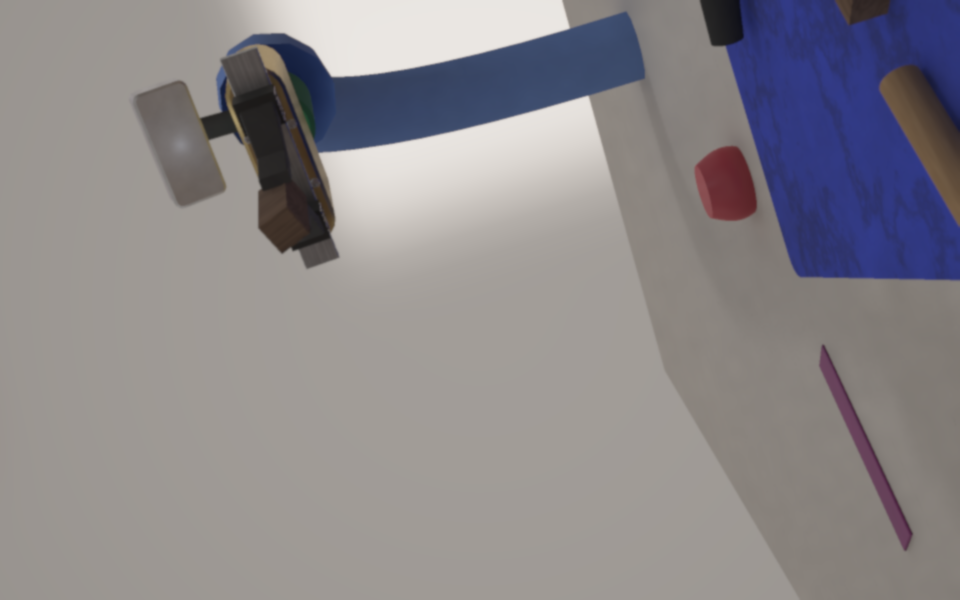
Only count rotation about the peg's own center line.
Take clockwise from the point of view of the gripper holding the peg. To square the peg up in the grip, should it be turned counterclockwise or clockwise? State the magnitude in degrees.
counterclockwise, 19°

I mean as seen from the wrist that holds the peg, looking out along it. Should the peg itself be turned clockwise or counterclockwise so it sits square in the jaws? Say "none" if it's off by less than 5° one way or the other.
counterclockwise
